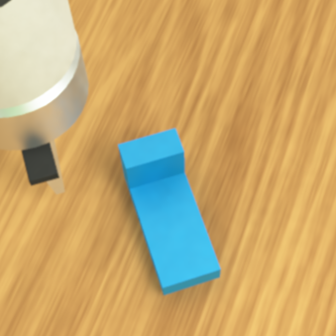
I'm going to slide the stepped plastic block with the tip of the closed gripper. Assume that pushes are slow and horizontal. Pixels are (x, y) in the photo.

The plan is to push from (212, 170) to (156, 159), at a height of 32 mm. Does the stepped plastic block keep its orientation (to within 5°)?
No

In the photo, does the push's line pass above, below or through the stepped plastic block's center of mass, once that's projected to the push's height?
Above it

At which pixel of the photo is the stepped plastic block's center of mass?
(165, 204)
